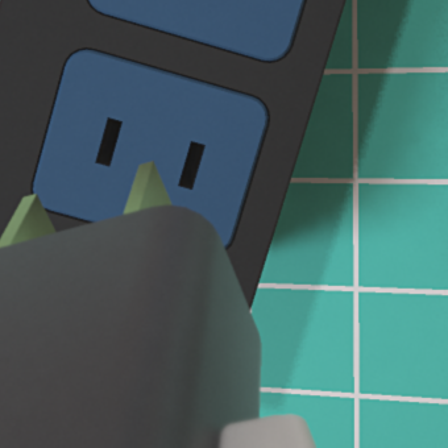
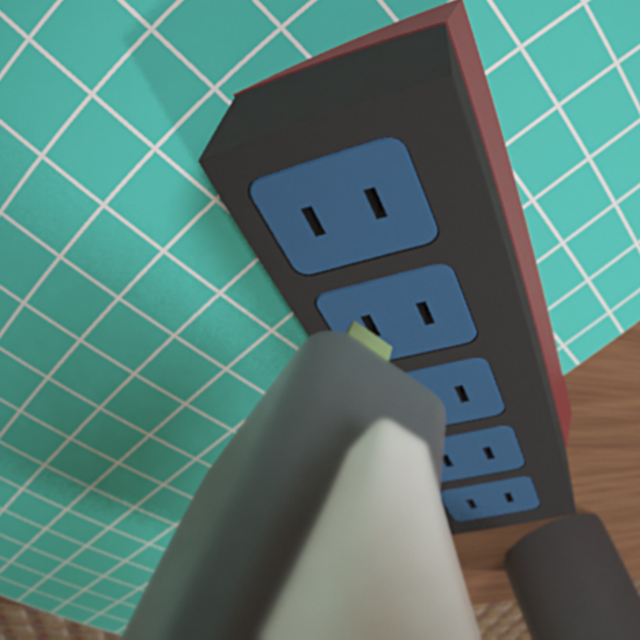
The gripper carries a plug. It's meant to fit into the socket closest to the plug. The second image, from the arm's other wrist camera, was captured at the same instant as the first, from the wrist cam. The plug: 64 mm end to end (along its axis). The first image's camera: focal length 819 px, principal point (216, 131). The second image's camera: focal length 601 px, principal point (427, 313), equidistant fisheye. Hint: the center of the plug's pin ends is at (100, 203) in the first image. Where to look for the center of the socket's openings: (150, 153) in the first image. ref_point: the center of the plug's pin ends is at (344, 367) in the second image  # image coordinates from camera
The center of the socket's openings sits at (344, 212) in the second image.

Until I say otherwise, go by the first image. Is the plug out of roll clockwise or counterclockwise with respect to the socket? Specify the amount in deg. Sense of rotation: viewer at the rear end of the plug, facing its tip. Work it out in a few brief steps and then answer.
Across its tip, its midline runs from (37, 220) to (165, 185)
Matched to the socket, that would run from (32, 184) to (167, 222)
So it's rolled about 35° counterclockwise
Final answer: Counterclockwise, 35 degrees
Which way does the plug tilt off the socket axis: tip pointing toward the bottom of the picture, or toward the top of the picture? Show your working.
Tip at (100, 203)
20 mm back along its center line: (50, 333)
If it were straight, that would be at (74, 260)
The difference has a component of 78.1 px toward the bottom of the picture
At about 12.36 px/mm, that's 78.1 / 12.36 = 6.3 mm
Its rear end leans asin(6.3 / 20) = 18° that way, so its tip points toward the top of the picture
Final answer: Up
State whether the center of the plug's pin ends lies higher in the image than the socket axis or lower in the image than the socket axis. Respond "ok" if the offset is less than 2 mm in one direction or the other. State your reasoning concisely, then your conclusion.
Tip at (100, 203), socket at (150, 153)
Gap along the axis ≈ 38.4 mm
Pushed straight in, it lands at (126, 146)
Its miss has a component of 7.2 px toward the top of the picture
Scale that way ≈ 6.69 px/mm
Offset = 7.2 / 6.69 = 1.1 mm
Final answer: ok
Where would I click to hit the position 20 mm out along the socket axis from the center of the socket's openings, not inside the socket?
(144, 179)
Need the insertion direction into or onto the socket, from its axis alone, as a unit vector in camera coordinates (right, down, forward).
[-0.04, -0.13, 0.99]
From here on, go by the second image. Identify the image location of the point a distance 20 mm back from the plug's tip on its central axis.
(311, 458)
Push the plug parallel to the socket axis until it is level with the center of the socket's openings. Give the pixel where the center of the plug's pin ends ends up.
(362, 207)
